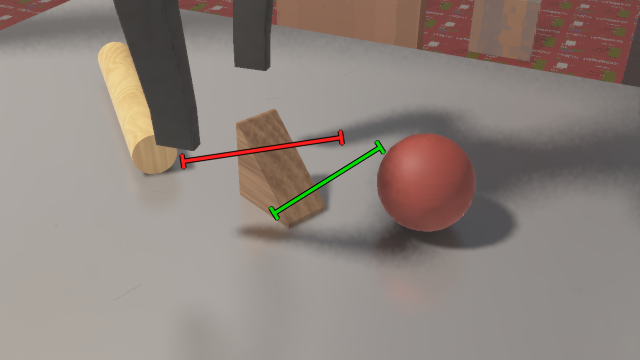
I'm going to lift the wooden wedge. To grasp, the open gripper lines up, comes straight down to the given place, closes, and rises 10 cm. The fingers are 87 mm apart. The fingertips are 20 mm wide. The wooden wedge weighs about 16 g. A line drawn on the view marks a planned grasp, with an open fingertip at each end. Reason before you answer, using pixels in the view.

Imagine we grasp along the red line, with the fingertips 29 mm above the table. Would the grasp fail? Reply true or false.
Open fingertips: (182, 161) and (341, 137)
Way in: clear.
The fingers overlap it by 16 mm from their tips.
Width at the pads: 29 mm
Once gripped, the pads press on it about 10° from head-on.
Weight: about 16 g
Center of mass: (274, 173), 9 mm horizontally from the middle of where it's gripped
The pads can hold that.
Answer: false
